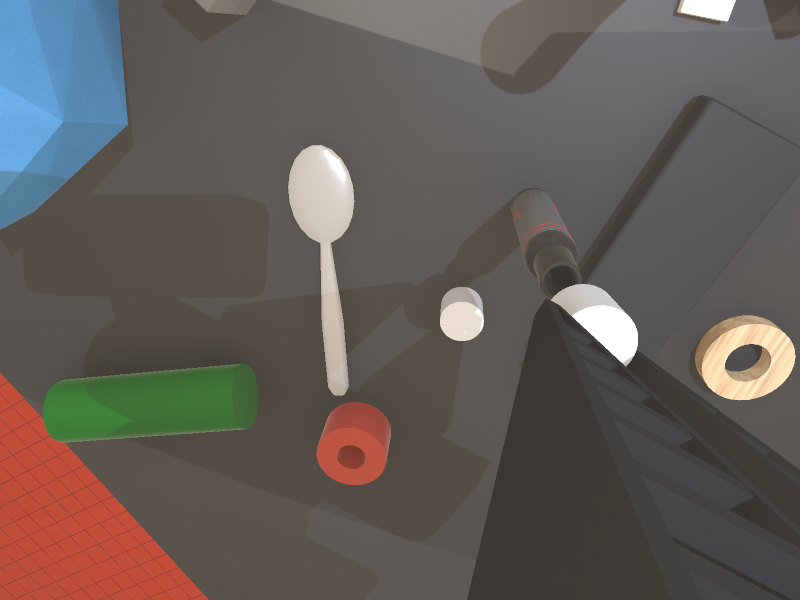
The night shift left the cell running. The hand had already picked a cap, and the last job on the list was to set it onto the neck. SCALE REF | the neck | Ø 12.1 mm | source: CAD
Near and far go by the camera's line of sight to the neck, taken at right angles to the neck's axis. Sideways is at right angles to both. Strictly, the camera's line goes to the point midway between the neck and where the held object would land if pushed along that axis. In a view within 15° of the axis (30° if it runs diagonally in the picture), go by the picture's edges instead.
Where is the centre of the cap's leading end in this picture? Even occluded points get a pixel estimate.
(579, 318)
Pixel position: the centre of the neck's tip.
(560, 281)
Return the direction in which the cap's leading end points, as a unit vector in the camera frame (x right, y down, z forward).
[0.04, -0.32, 0.95]
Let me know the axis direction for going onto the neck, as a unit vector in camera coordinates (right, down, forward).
[0.09, -0.40, 0.91]
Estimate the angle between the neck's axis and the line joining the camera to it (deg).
24 degrees
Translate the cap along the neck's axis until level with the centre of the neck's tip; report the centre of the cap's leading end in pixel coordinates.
(566, 284)
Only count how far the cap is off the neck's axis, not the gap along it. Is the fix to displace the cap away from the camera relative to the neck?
No
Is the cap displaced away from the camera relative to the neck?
Yes
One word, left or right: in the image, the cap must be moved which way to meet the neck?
left
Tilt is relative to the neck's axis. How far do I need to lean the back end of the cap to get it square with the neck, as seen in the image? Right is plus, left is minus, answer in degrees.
-5°
